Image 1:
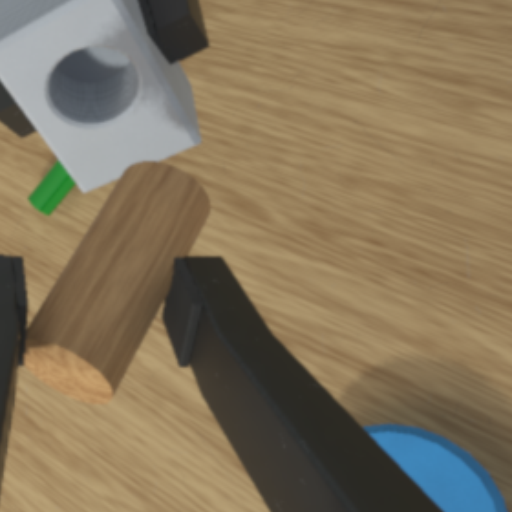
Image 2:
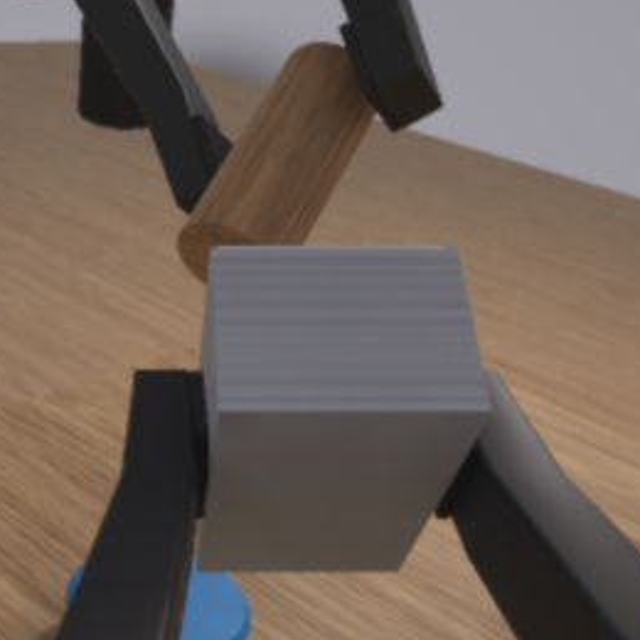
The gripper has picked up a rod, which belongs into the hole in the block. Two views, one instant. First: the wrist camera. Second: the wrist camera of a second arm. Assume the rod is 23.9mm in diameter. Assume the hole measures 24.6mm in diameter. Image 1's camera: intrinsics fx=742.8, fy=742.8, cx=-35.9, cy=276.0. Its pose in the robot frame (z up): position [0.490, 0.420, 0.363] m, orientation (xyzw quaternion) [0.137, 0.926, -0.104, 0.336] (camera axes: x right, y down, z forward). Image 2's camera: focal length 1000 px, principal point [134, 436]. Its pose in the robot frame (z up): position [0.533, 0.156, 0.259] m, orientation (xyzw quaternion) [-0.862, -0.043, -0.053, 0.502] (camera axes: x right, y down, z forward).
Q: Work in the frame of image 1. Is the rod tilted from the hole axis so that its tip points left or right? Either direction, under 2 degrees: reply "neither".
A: right

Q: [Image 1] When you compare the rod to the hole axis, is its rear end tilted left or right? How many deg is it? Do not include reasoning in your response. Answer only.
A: 28 degrees left

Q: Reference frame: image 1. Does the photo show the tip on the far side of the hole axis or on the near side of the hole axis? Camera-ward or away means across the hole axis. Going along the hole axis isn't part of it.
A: far side

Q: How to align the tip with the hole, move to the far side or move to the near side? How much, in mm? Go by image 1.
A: 13 mm to the near side

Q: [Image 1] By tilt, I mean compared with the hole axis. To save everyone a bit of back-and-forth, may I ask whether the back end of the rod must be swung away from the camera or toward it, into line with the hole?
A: Toward

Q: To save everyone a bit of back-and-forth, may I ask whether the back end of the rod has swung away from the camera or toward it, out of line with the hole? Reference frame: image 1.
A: Away
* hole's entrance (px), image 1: [93, 88]
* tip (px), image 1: [164, 195]
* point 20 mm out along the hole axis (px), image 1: [94, 133]
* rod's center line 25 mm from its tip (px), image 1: [122, 269]
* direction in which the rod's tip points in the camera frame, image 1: [0.52, -0.75, 0.41]
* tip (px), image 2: [227, 263]
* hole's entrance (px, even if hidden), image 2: [299, 333]
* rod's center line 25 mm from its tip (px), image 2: [277, 179]
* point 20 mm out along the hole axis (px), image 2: [290, 247]
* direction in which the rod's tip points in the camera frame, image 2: [-0.47, 0.80, -0.37]
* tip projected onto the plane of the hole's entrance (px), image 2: [235, 390]
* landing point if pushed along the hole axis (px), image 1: [155, 121]
